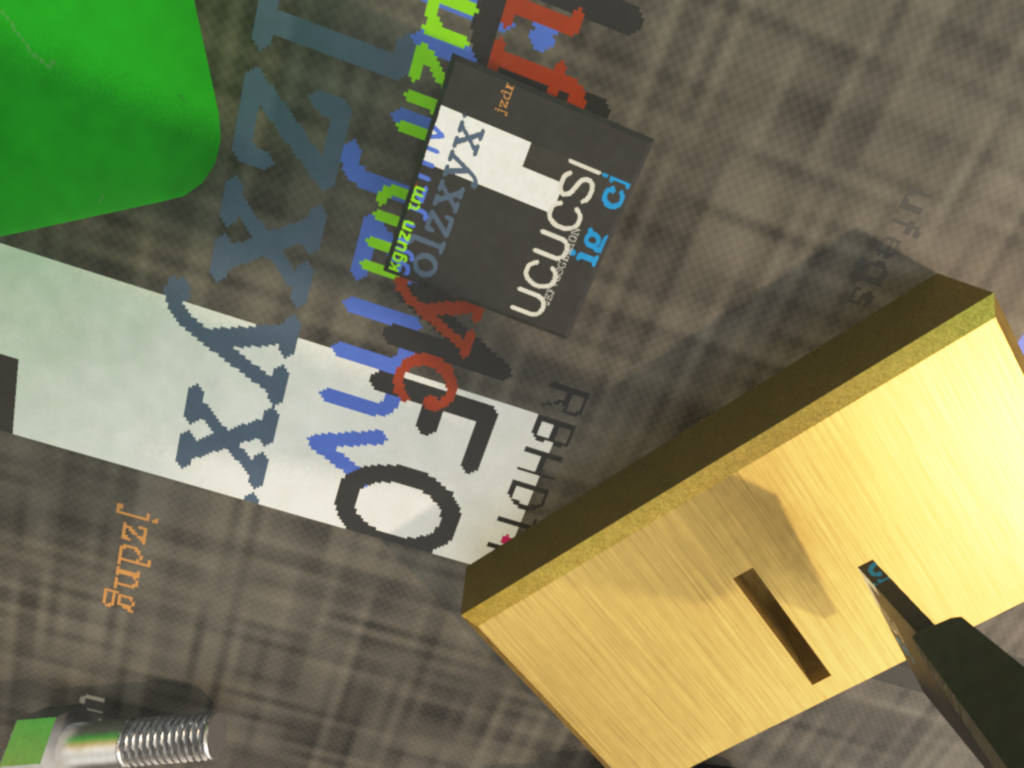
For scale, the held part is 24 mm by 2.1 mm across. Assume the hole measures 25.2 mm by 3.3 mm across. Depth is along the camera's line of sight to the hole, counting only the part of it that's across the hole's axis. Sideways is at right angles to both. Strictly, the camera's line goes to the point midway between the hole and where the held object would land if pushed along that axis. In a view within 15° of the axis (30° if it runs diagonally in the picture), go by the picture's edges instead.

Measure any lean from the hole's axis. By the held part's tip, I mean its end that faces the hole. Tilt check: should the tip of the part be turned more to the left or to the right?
right
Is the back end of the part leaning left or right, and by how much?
Right, 3°
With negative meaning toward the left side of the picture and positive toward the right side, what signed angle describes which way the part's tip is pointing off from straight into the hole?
-3°
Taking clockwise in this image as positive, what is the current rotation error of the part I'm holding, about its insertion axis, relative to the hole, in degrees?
+5°
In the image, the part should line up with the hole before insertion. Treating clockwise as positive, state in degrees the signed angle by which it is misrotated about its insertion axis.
+5°
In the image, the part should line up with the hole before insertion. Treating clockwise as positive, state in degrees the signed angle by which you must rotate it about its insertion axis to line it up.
-5°
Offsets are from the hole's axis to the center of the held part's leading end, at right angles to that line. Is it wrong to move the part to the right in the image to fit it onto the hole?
Yes
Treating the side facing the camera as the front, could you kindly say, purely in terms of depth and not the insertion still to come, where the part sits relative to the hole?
In front of it
